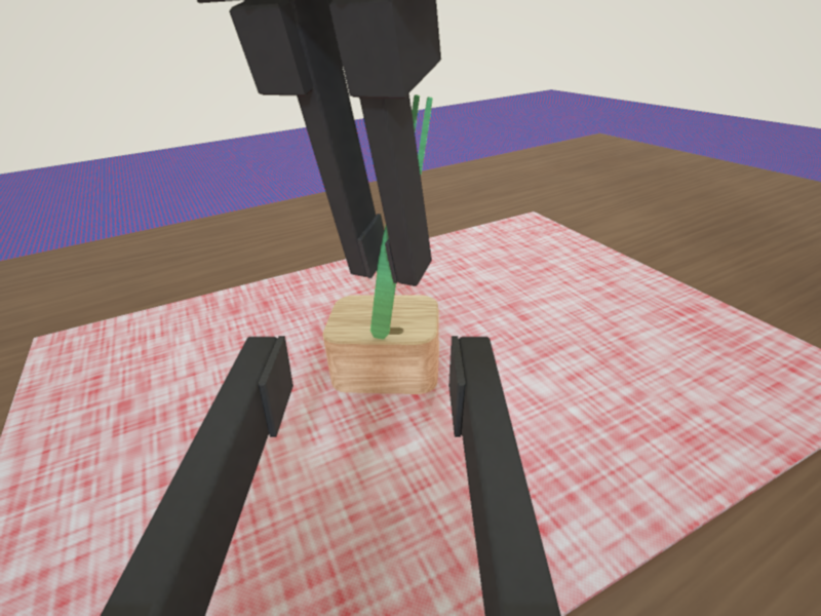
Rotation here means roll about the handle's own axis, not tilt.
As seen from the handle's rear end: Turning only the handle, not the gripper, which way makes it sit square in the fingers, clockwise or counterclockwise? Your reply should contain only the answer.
clockwise

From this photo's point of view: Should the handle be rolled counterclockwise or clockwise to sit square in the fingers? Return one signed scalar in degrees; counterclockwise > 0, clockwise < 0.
-18

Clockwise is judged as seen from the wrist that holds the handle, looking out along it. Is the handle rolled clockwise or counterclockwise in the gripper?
counterclockwise
